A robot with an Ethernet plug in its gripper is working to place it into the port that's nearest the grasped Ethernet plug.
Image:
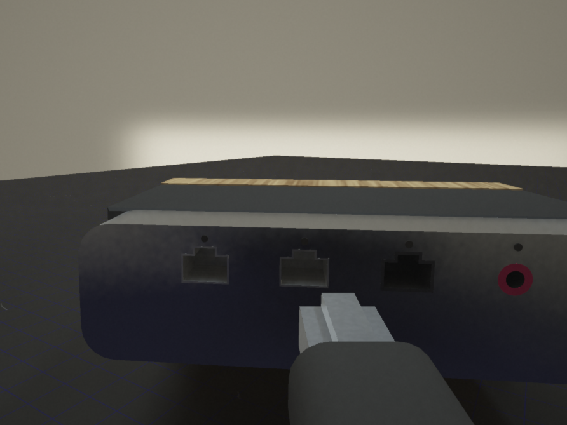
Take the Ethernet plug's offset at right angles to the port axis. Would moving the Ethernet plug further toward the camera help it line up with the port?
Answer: No

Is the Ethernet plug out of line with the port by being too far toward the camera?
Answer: Yes

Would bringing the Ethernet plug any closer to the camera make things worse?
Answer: Yes

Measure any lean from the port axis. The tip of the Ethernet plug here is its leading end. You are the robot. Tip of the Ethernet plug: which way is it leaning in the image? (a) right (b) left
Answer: b

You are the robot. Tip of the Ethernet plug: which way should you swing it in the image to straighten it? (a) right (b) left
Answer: a

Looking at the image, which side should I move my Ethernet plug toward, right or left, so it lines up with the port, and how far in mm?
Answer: Left, 4.7 mm

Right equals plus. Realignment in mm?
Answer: -4.7 mm

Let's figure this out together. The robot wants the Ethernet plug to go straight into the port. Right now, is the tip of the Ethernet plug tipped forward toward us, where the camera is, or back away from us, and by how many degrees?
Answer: Forward toward us, 6.0 degrees.
